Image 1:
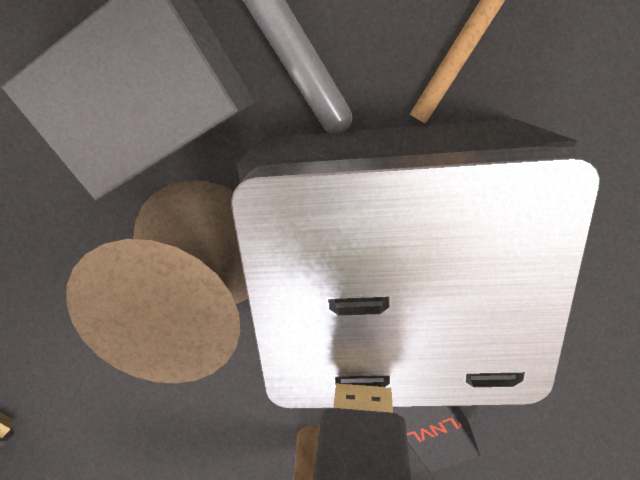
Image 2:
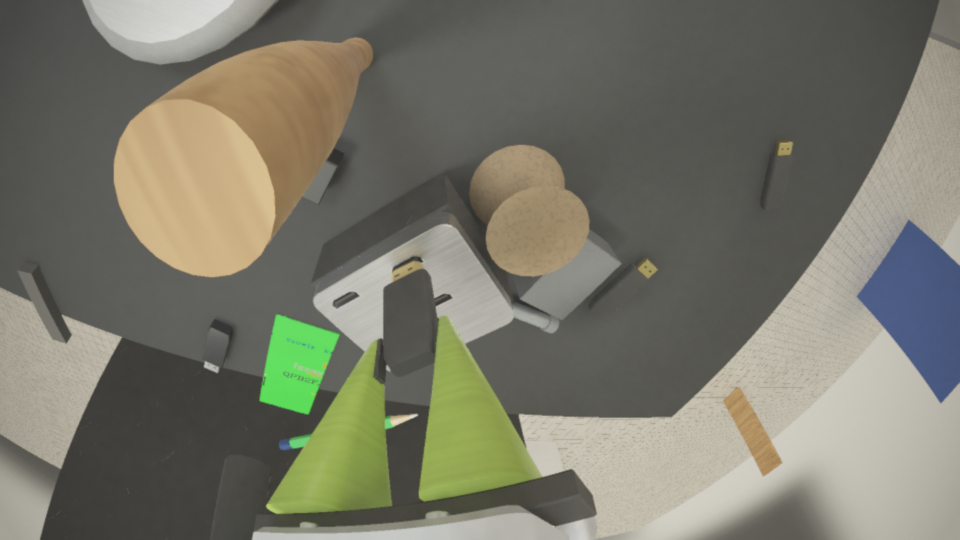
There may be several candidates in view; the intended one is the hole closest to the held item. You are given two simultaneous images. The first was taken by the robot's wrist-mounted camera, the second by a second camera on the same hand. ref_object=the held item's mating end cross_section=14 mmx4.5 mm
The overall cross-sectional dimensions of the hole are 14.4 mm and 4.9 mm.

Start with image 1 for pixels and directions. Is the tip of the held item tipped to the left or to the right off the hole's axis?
right
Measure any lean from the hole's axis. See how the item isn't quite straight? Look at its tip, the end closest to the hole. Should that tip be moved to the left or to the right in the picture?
Left
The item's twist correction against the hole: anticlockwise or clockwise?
The twist correction is anticlockwise.
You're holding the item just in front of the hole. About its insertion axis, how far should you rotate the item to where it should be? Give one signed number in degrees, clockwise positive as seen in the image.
-4°
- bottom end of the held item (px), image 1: [363, 391]
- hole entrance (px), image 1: [362, 382]
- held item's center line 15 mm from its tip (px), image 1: [362, 443]
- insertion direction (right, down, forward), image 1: [0.05, -0.42, 0.90]
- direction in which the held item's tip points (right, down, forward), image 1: [0.11, -0.42, 0.90]
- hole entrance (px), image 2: [406, 265]
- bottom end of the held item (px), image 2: [405, 269]
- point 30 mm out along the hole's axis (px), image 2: [405, 316]
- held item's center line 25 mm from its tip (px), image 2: [408, 310]
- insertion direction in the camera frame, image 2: [-0.14, -0.61, 0.78]
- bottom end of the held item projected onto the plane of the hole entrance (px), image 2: [406, 265]
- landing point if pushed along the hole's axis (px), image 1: [362, 382]
